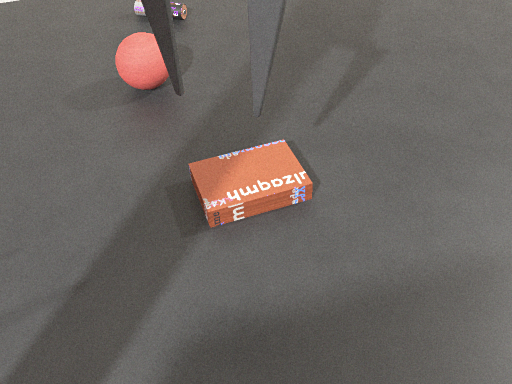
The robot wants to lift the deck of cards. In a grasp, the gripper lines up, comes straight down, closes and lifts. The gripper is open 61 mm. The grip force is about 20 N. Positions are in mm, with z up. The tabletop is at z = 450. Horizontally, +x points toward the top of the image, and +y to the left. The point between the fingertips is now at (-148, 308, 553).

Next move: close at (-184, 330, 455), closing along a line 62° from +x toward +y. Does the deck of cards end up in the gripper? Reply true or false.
false
